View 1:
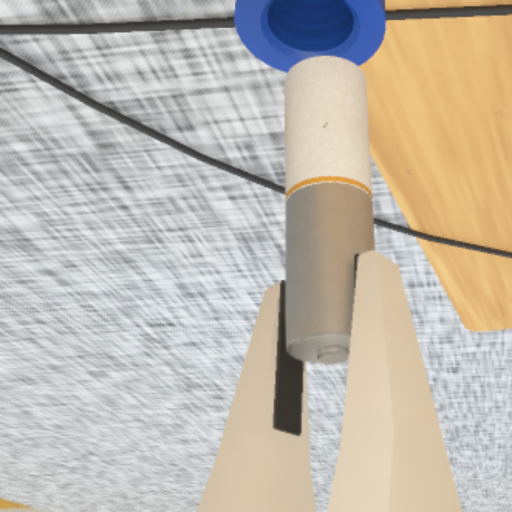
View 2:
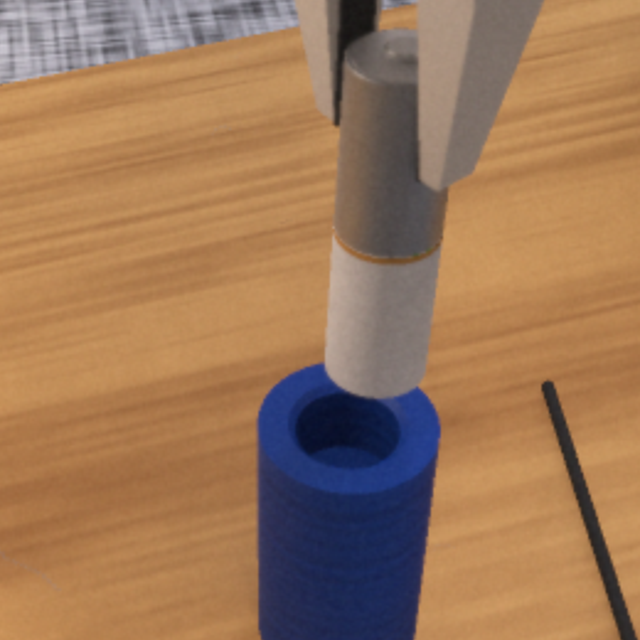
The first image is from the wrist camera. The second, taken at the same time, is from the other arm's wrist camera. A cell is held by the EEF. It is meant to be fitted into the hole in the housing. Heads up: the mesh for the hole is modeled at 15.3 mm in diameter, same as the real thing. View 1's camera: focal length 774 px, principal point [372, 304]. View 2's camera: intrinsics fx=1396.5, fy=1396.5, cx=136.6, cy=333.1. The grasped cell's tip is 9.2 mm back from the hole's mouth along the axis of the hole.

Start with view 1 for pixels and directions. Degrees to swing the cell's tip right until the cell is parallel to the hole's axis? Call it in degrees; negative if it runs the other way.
3
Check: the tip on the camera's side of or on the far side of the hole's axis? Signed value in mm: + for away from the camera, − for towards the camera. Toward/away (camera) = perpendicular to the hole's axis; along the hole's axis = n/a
3.3
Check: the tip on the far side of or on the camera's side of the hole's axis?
far side
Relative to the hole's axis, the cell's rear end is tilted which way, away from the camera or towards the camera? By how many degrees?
away, 1°
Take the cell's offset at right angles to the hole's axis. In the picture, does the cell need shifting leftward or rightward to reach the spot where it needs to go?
It needs shifting leftward.
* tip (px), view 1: [325, 81]
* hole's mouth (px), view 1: [310, 26]
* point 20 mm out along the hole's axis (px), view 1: [306, 119]
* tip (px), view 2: [374, 366]
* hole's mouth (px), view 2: [348, 424]
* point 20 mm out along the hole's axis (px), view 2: [354, 324]
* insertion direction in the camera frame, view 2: [0.06, 0.73, 0.68]
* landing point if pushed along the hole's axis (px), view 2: [371, 410]
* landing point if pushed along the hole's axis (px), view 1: [326, 40]
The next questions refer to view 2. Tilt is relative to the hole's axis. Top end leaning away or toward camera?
away
